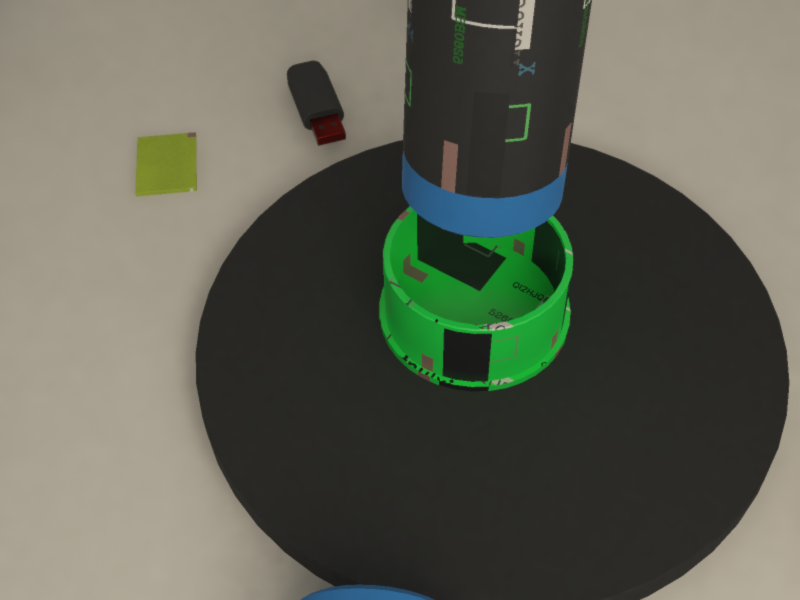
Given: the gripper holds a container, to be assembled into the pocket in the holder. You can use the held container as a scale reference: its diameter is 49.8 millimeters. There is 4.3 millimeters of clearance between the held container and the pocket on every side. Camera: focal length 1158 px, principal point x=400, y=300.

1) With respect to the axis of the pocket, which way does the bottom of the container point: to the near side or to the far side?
Near side

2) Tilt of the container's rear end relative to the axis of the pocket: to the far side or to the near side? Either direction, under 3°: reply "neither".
Far side

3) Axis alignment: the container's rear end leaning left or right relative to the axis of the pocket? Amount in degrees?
Right, 1°
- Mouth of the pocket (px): x=477, y=254
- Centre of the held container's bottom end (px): x=481, y=191
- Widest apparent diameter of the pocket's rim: 176 px
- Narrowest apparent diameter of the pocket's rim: 133 px
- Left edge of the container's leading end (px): x=408, y=185
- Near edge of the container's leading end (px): x=479, y=237
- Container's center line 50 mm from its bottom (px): x=494, y=48
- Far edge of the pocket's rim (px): x=481, y=190
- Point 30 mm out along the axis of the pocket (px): x=481, y=191
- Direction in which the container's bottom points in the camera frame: [-0.03, 0.74, 0.67]
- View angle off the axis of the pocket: 40°
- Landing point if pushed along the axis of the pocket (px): x=477, y=254
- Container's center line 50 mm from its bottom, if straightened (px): x=489, y=66
